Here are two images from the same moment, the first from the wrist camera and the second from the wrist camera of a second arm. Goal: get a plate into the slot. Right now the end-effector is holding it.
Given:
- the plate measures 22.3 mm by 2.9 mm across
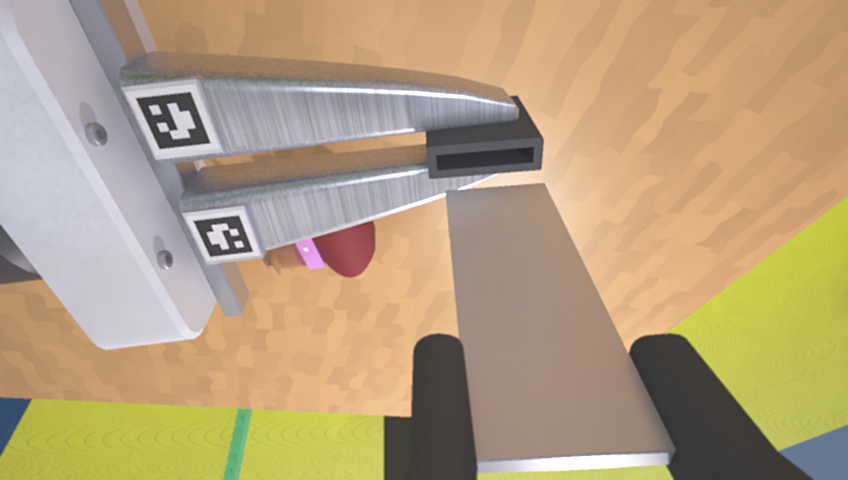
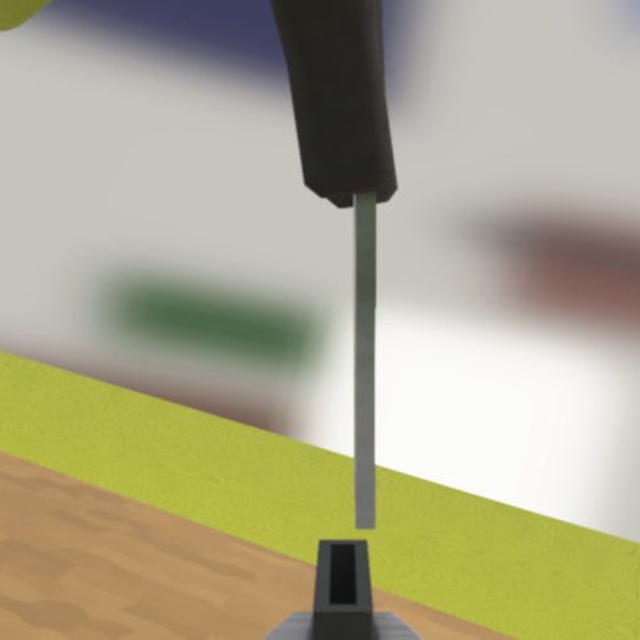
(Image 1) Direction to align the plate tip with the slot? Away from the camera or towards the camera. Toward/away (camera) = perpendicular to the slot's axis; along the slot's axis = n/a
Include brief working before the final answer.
Image 1: tip at (494,191), slot at (484,158)
Image 2: tip at (363,504), slot at (343,571)
Let g be the gap along the axis, d the offset away from image 1's camera, and s the offset to the right in image 1
s ≈ 0.0 mm
In image 1 it looks 7.7 mm out along the axis: 0.44 g + 0.9 d = 7.7
In image 2 it looks 10.1 mm out along the axis: 0.92 g + 0.1 d + 0.37 s = 10.1
Solving: g = 10.6 mm, d = 3.4 mm
Answer: Towards
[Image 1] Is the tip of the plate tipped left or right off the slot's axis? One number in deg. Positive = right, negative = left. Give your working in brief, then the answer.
Tip at (494,191)
50 mm back along its center line: (546,374)
If it were straight, that would be at (548,374)
The difference has a component of 1.8 px left
At about 7.62 px/mm, that's 1.8 / 7.62 = 0.2 mm
Its back end leans asin(0.2 / 50) = 0° that way
Answer: 0
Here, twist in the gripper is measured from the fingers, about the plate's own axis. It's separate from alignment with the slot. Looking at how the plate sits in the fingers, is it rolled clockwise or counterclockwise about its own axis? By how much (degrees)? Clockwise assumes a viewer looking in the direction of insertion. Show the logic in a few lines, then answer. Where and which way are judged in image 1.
Across its tip, its midline runs from (445,195) to (543,187)
Square in the fingers, that would run from (445,191) to (543,191)
So it's rolled about 5° counterclockwise
Answer: 5° counterclockwise
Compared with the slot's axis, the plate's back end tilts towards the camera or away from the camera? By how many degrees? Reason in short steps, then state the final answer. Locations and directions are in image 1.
If it were straight, the plate would be seen about 31° from end-on
It's seen about 31° from end-on
Its back end leans 31 - 31 = 0°
Answer: 0°
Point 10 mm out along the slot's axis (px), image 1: (490,178)
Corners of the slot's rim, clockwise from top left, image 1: (435,155), (534,146), (533,162), (437,170)
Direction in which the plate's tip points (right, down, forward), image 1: [-0.01, -0.58, 0.81]
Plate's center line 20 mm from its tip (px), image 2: (363,380)
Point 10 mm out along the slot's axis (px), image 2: (343,510)
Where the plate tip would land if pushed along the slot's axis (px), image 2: (363,569)
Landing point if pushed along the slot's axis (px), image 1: (488,170)
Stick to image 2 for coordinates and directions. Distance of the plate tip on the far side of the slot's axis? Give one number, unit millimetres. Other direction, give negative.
0.8
